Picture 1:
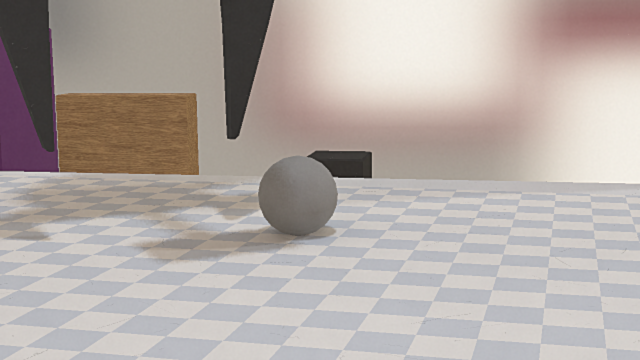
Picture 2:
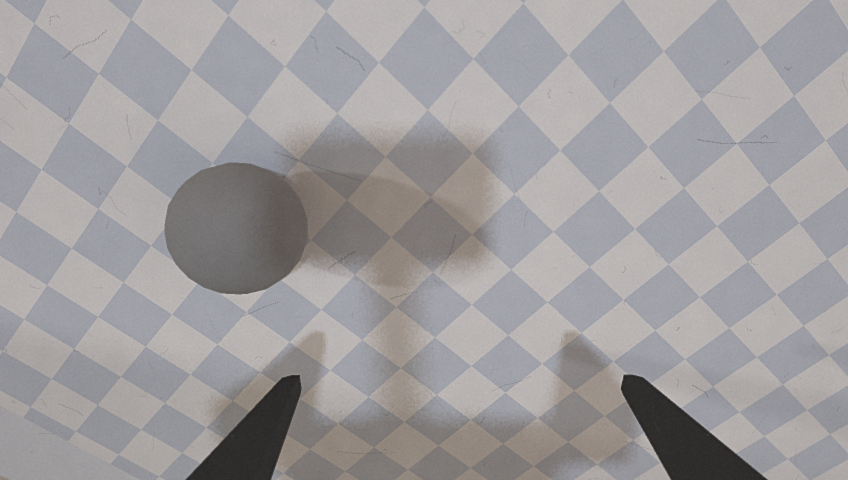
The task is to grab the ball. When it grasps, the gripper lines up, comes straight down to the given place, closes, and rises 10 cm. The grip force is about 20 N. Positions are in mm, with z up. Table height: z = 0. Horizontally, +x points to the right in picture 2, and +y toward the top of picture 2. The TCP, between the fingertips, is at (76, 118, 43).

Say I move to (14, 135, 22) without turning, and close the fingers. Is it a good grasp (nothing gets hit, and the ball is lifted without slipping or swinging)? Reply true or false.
false
